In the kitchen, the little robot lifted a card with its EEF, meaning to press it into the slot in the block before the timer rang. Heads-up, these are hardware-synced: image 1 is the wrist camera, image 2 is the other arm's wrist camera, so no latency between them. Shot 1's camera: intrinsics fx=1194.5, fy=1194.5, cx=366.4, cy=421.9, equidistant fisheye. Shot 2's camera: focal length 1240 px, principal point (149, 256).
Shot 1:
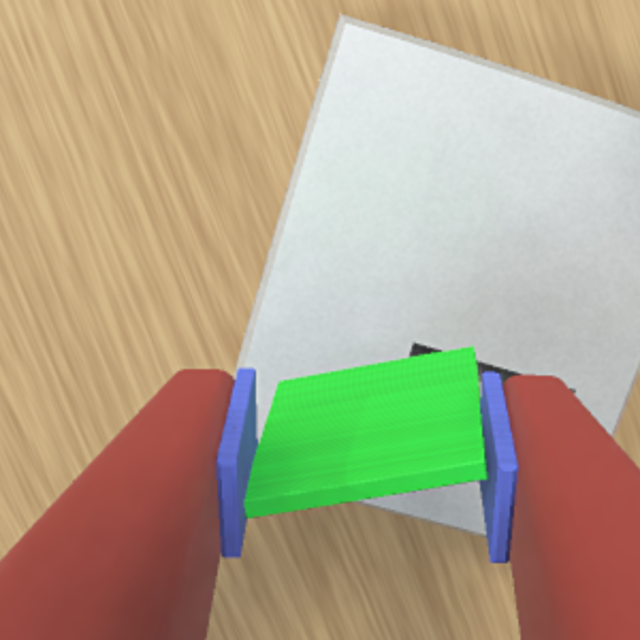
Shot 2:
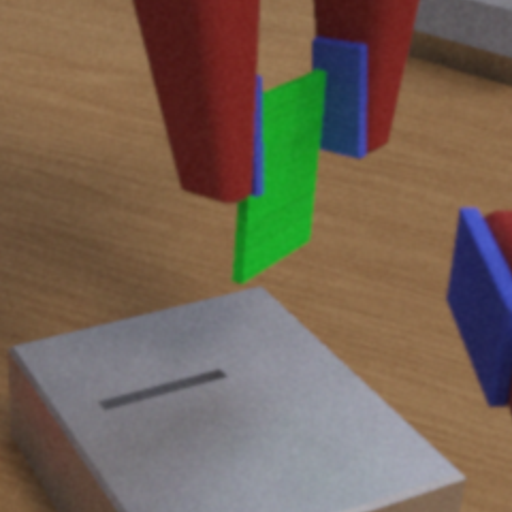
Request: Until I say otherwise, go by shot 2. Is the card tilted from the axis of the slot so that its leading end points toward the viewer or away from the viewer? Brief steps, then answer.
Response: If it were straight, the card would be seen about 60° from end-on
It's seen about 66° from end-on
Its back end leans 66 - 60 = 6° away from the viewer, so its leading end points toward the viewer
Answer: Toward
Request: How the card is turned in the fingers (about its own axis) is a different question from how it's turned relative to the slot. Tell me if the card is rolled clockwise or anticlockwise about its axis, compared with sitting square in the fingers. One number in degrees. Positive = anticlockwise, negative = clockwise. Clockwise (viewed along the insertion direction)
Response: 13
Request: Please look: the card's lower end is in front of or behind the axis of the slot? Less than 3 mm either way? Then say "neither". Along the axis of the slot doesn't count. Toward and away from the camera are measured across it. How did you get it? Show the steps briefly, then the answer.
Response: Shot 2: leading end at (272, 261), slot at (163, 389)
Shot 1: leading end at (377, 370), slot at (492, 375)
Let g be the gap along the axis, d the offset away from shot 2's camera, and s the offset to the right in shot 2
s ≈ 17.9 mm
In shot 2 it looks 23.0 mm out along the axis: 0.81 g + 0.59 d - 0.03 s = 23.0
In shot 1 it looks -12.6 mm across the axis (right is positive): -0.95 d - 0.32 s = -12.6
Solving: g = 23.8 mm, d = 7.2 mm
Answer: Behind
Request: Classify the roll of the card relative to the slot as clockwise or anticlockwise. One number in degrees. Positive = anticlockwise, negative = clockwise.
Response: 29
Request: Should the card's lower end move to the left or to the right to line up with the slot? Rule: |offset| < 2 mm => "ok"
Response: Left
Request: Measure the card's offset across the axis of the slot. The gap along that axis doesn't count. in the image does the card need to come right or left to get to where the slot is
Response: left
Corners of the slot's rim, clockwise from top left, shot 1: (413, 342), (576, 389), (569, 408), (407, 361)
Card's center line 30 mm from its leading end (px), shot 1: (364, 481)
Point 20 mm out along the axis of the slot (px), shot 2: (166, 294)
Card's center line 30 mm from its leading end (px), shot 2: (286, 96)
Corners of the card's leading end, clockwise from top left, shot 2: (231, 282), (300, 238), (310, 241), (242, 285)
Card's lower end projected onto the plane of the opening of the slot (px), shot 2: (263, 372)
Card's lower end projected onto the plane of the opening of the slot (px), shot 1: (370, 319)
